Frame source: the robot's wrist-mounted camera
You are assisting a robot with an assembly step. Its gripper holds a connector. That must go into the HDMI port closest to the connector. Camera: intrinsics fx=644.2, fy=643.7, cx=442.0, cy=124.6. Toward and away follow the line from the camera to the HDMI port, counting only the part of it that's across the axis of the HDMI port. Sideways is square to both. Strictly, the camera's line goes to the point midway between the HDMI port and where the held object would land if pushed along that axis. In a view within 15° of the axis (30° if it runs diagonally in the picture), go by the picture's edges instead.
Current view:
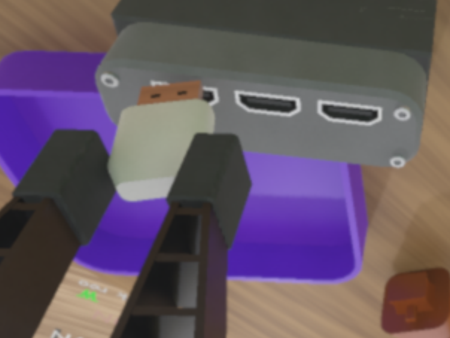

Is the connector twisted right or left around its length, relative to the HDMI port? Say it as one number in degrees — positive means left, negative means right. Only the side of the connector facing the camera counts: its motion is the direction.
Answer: 7
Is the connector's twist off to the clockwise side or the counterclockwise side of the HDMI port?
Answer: counterclockwise
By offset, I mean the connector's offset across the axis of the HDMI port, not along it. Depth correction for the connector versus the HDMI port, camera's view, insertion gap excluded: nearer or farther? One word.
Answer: farther
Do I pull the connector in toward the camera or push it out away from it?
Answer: Push it out away from the camera, 2.9 mm.
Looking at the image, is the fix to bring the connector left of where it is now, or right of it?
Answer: The fix is to bring it right.
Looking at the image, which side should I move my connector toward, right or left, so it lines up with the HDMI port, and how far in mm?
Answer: Right, 3.0 mm
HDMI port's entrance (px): (185, 94)
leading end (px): (174, 89)
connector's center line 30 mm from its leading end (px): (156, 182)
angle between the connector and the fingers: 11 deg
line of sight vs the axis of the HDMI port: 48 deg
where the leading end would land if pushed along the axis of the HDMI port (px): (177, 82)
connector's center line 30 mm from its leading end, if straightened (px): (126, 182)
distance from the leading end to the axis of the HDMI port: 0.42 cm
